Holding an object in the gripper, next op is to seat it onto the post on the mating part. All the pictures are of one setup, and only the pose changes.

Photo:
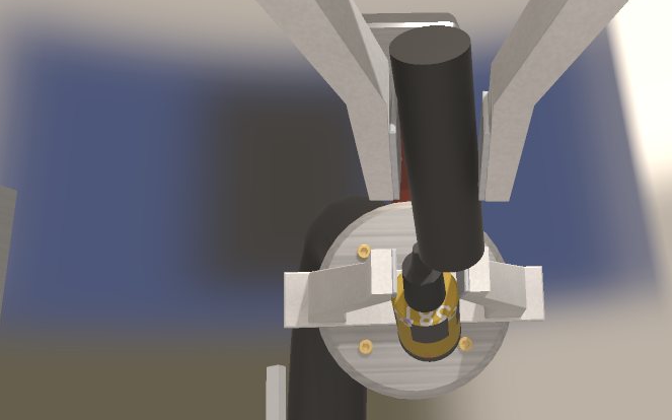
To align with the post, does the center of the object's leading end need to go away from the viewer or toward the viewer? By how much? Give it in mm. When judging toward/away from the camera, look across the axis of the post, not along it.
away, 3.6 mm

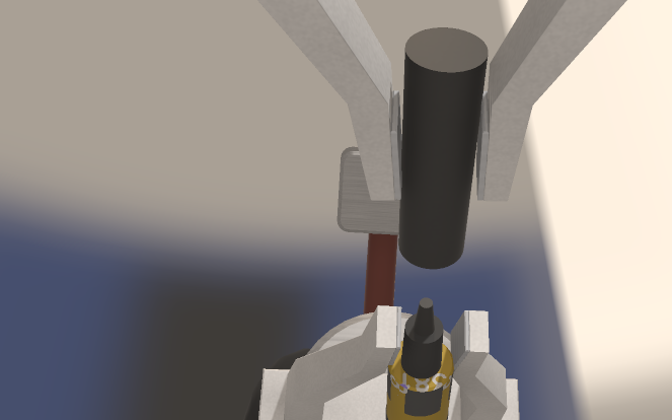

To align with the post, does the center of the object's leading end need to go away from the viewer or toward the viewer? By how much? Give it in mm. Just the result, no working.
away, 0.3 mm

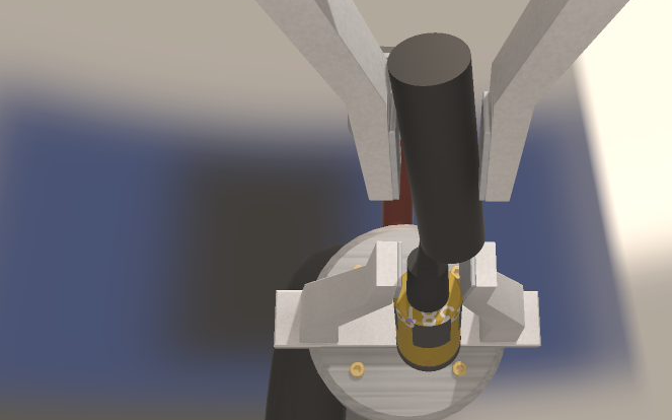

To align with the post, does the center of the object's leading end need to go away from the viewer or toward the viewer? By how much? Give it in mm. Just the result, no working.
away, 0.7 mm

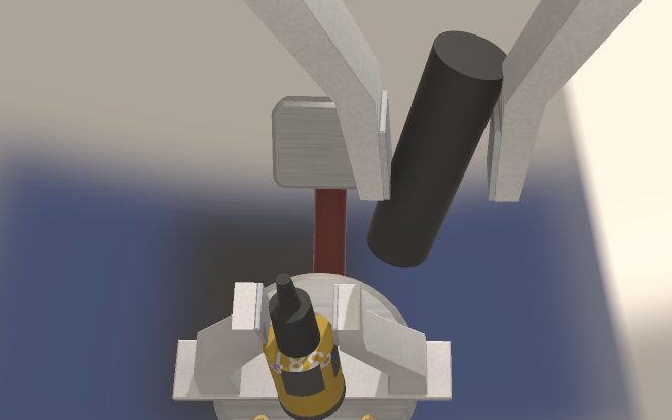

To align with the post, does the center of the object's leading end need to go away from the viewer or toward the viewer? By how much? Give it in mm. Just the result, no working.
toward, 2.3 mm

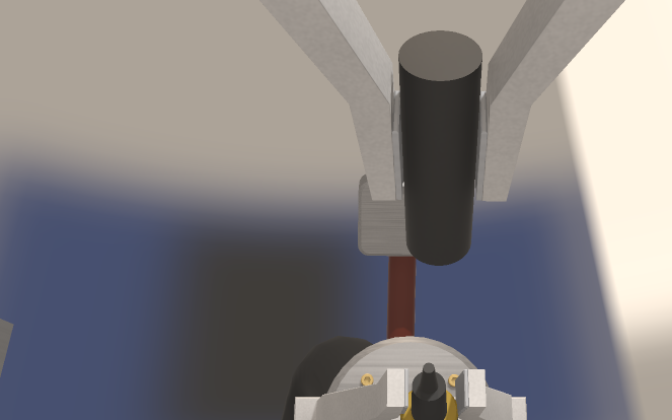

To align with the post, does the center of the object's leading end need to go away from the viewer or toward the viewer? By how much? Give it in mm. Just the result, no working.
toward, 0.8 mm

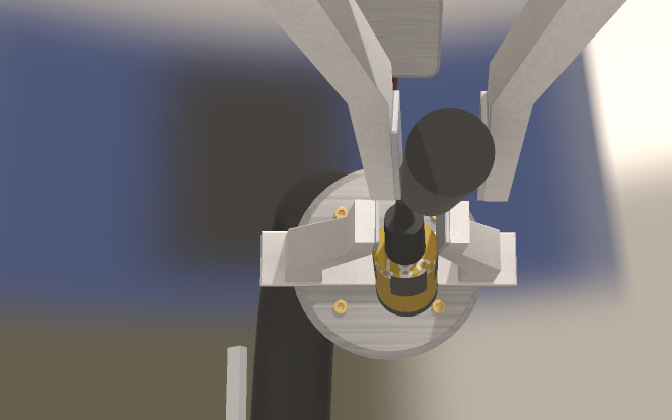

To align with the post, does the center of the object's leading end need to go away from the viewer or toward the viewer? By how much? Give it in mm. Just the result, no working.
toward, 0.5 mm

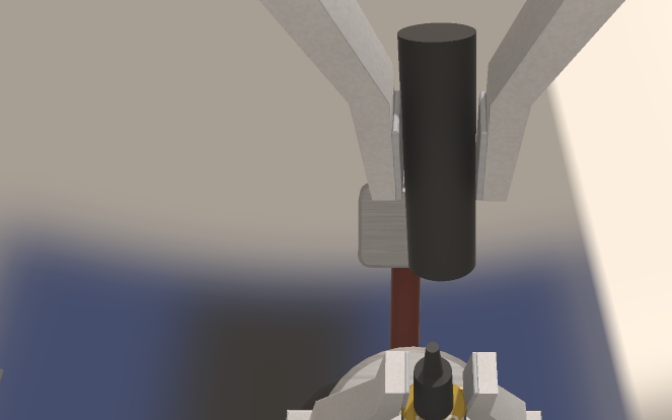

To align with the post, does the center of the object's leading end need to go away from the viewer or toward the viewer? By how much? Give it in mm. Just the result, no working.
away, 0.4 mm

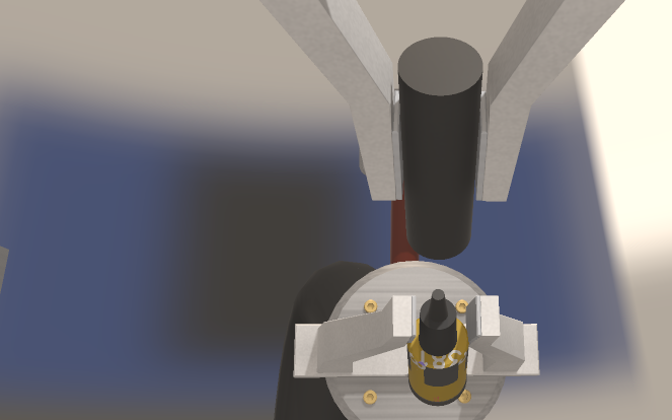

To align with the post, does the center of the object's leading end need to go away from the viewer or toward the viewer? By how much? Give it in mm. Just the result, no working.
0.0 mm
